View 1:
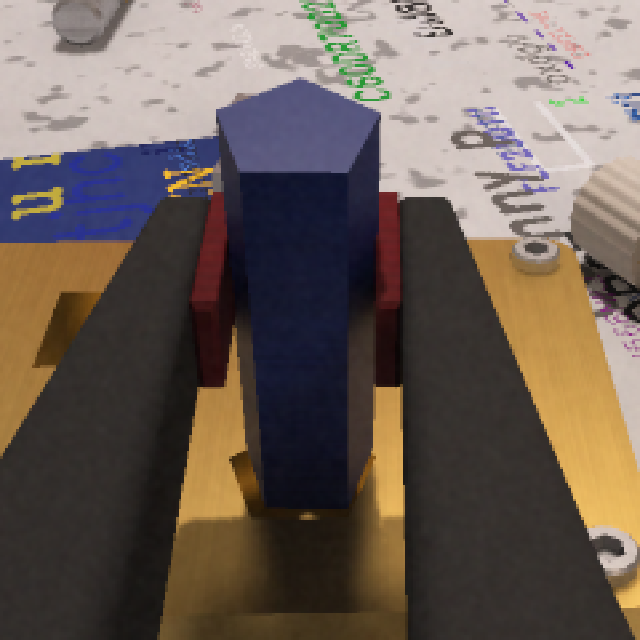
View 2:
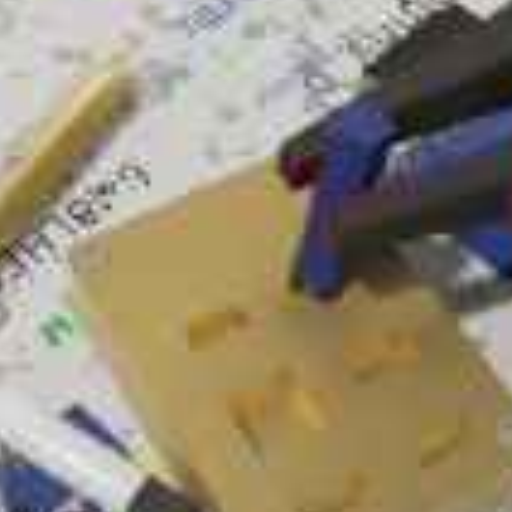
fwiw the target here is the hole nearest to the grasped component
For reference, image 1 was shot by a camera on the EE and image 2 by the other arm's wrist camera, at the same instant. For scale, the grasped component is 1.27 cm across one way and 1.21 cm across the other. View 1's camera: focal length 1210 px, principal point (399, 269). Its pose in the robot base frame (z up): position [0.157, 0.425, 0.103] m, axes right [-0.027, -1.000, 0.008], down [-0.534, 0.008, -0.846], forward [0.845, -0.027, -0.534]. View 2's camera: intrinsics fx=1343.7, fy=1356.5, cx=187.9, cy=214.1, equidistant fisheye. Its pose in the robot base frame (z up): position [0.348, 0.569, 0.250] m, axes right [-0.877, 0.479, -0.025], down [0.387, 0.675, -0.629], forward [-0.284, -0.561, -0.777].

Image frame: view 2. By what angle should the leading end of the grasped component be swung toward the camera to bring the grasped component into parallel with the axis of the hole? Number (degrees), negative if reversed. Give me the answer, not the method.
-7
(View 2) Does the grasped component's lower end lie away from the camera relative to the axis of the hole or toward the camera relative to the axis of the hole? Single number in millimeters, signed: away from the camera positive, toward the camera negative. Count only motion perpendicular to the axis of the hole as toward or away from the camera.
+0.6
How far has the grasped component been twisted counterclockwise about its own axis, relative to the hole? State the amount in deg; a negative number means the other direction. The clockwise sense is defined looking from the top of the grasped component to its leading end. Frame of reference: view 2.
-1
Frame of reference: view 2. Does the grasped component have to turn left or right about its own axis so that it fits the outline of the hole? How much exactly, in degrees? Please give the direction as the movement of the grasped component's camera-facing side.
1 degree right
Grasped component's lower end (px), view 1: (309, 463)
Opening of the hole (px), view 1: (302, 473)
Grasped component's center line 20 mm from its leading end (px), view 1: (303, 321)
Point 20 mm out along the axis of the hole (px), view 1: (294, 306)
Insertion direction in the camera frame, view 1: [-0.01, 0.85, 0.53]
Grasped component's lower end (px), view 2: (319, 269)
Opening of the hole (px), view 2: (321, 275)
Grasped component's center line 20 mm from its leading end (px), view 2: (339, 201)
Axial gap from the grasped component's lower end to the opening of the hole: 1.2 mm
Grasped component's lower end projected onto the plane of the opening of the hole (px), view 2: (319, 272)
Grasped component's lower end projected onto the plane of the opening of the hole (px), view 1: (309, 472)
